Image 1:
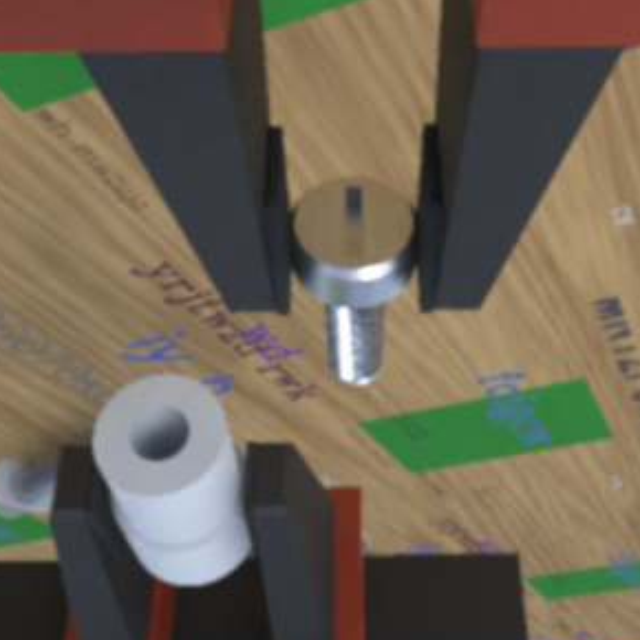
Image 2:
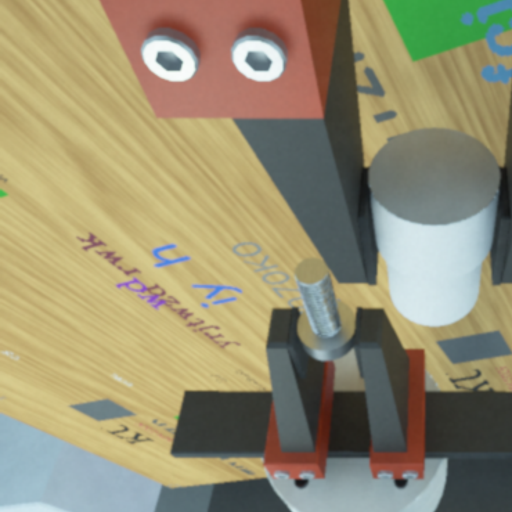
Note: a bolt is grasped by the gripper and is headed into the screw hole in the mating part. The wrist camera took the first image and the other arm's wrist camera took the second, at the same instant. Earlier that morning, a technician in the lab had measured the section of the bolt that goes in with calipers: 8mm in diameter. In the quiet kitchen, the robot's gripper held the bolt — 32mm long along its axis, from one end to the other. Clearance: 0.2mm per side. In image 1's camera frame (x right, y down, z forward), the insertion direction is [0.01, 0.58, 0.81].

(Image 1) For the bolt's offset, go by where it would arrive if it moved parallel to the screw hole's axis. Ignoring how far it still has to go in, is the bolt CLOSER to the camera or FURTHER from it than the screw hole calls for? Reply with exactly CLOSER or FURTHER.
FURTHER
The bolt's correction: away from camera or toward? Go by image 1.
Toward the camera.
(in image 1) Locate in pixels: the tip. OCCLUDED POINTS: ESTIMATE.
(355, 361)
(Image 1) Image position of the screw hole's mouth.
(159, 433)
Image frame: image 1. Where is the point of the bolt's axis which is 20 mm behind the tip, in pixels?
(354, 280)
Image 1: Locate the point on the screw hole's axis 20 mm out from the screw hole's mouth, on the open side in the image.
(131, 364)
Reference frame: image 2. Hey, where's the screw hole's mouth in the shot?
(434, 286)
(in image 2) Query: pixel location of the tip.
(311, 270)
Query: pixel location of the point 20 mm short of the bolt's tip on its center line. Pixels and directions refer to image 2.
(323, 314)
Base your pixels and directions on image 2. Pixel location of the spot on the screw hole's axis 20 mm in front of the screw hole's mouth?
(434, 331)
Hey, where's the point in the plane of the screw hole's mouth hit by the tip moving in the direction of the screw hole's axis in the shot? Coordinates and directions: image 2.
(306, 256)
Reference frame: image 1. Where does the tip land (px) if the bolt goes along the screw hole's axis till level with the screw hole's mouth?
(355, 380)
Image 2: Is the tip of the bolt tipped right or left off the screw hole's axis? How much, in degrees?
0°
